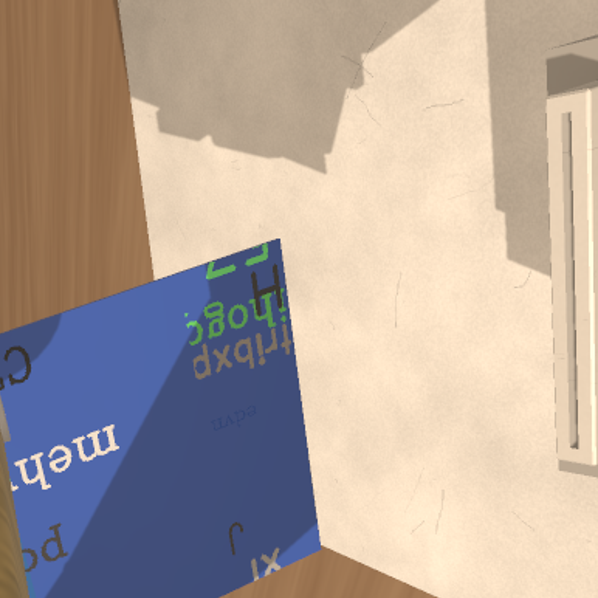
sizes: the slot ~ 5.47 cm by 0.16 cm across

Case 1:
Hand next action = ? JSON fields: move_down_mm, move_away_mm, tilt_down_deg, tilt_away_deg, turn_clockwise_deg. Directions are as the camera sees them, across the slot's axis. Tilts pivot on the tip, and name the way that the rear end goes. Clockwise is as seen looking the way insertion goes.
{"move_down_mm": -0.2, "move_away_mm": -16.6, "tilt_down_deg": 0, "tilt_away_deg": 0, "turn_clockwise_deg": 0}
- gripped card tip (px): (300, 403)
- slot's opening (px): (570, 291)
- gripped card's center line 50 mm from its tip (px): (41, 509)
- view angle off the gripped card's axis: 52°
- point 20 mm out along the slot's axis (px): (480, 328)
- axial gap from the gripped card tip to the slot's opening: 43.1 mm
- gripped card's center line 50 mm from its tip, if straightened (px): (41, 509)
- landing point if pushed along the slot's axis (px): (489, 325)
